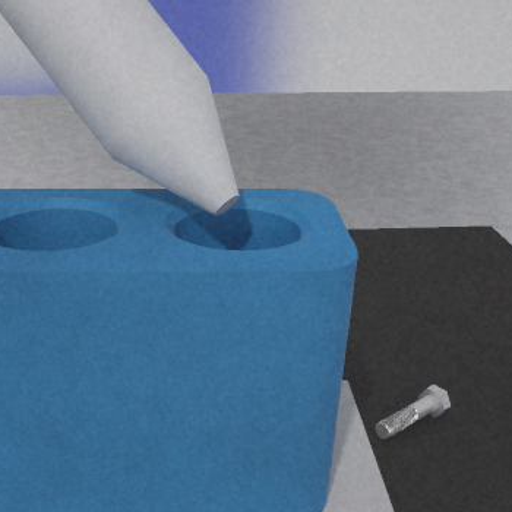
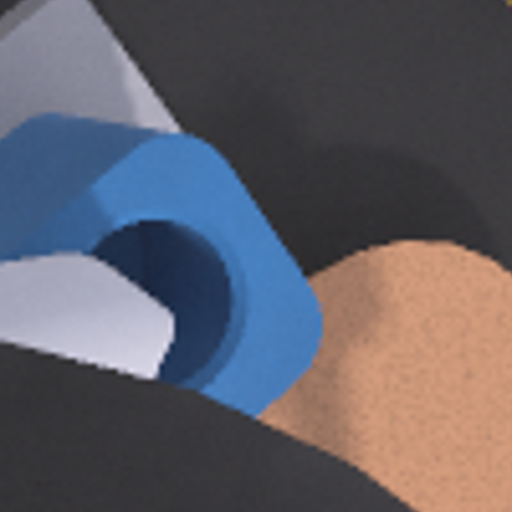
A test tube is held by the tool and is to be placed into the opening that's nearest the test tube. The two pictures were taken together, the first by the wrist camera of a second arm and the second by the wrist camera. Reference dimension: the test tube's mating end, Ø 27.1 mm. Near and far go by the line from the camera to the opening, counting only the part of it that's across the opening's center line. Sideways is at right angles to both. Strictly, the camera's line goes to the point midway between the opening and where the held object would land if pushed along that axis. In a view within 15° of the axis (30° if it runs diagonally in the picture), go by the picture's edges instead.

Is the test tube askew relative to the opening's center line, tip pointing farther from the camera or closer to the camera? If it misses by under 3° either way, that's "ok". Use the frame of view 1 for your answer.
Closer
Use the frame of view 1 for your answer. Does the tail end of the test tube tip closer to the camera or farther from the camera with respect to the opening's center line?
Farther
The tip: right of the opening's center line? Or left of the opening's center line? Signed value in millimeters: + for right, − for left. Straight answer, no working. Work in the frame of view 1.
-2
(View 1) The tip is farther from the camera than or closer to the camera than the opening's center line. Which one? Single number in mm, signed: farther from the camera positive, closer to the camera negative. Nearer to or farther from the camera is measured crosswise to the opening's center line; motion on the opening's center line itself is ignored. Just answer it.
-1
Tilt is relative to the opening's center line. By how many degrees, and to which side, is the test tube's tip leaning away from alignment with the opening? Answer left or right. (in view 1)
39 degrees, right
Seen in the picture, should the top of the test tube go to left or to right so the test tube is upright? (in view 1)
right
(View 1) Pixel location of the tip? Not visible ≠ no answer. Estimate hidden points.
(227, 205)
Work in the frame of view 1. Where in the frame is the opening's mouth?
(237, 221)
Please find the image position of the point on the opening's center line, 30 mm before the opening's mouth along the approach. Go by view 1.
(242, 77)
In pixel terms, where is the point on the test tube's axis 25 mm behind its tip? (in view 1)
(157, 116)
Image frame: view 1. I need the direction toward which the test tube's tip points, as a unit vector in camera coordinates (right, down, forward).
[0.61, 0.79, -0.06]
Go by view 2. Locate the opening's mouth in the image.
(156, 308)
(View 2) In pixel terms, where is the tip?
(155, 326)
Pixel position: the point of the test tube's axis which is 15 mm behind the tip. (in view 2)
(105, 338)
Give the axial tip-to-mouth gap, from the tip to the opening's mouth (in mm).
4
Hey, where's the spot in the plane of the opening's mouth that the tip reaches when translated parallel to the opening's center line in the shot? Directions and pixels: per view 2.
(146, 321)
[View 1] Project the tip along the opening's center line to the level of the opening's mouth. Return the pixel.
(226, 222)
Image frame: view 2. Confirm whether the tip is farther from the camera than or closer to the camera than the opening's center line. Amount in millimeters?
1 mm closer
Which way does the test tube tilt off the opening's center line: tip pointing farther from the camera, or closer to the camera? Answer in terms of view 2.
Farther
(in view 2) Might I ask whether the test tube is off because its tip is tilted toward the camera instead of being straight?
No
